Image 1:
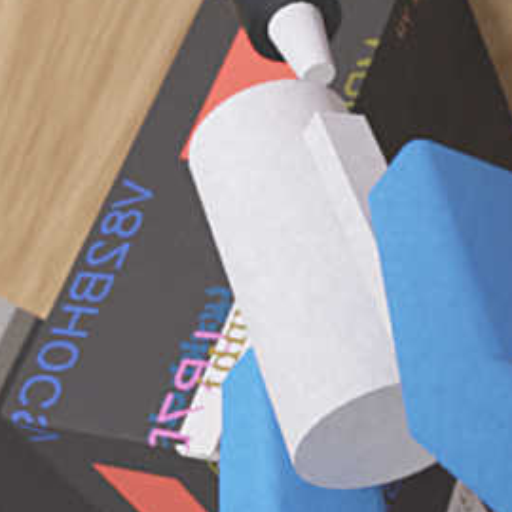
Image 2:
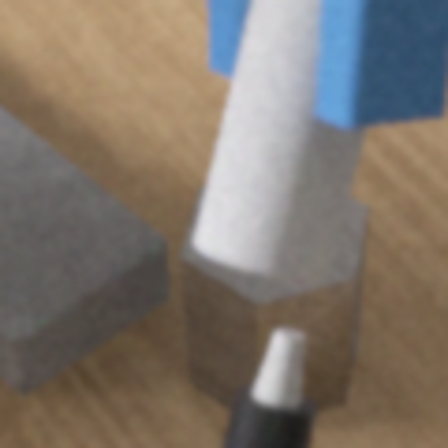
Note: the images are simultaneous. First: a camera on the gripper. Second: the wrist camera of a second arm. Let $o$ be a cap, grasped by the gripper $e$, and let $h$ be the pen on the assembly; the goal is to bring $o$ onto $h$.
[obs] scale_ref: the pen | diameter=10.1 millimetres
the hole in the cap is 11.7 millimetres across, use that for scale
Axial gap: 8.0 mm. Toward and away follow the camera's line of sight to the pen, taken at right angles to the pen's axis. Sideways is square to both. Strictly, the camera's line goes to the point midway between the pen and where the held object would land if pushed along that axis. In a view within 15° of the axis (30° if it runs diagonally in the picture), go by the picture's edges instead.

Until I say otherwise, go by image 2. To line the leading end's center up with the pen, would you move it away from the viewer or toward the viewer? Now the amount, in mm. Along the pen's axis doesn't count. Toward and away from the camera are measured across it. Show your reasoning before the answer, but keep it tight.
Image 2: leading end at [260, 260], pen at [290, 333]
Image 1: leading end at [268, 139], pen at [318, 75]
Let g be the gap along the axis, d the offset away from image 2's camera, and s the offset to the right in image 2
s ≈ -4.6 mm
In image 2 it looks 6.6 mm out along the axis: 0.97 g + 0.22 d = 6.6
In image 1 it looks -6.0 mm across the axis (right is positive): 0.98 d + 0.18 s = -6.0
Solving: g = 8.0 mm, d = -5.3 mm
Final answer: 5.3 mm away
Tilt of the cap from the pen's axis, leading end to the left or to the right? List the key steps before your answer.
Leading end at [260, 260]
20 mm back along its center line: [310, 66]
If it were straight, that would be at [300, 63]
The difference has a component of 10.8 px to the right
At about 10.19 px/mm, that's 10.8 / 10.19 = 1.1 mm
Its tail end leans asin(1.1 / 20) = 3° that way, so its leading end points to the left
Final answer: left
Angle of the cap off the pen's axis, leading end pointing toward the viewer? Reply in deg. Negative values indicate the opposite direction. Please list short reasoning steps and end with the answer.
If it were straight, the cap would be seen about 80° from end-on
It's seen about 79° from end-on
Its tail end leans 80 - 79 = 1° toward the viewer, so its leading end points away from the viewer
Final answer: -1
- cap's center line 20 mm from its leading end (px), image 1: [343, 325]
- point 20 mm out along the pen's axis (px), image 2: [329, 147]
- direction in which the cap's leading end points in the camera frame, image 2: [-0.24, 0.93, 0.30]
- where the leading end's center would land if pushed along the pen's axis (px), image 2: [245, 335]
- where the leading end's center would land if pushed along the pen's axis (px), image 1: [244, 78]
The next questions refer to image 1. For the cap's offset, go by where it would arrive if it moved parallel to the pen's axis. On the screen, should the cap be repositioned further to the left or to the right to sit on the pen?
It should be repositioned further to the right.
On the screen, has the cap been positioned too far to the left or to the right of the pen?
It has been positioned too far to the left.
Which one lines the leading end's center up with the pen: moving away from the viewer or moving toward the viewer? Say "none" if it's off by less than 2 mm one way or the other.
away
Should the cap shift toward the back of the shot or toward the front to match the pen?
Toward the back
